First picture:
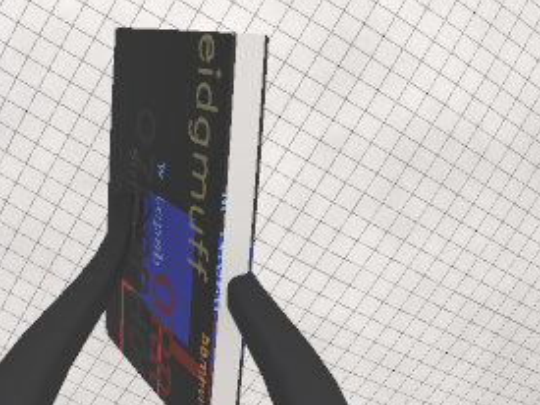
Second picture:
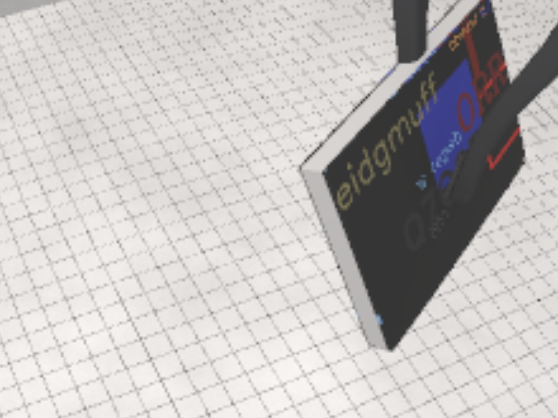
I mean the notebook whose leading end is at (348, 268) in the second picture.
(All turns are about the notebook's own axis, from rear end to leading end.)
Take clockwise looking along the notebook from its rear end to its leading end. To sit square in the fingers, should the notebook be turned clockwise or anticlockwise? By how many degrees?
Anticlockwise, 26 degrees

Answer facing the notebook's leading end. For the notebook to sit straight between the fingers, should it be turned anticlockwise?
No

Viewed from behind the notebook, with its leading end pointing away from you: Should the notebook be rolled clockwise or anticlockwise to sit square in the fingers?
Anticlockwise

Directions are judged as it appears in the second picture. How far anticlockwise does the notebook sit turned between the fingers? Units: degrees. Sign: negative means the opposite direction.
26
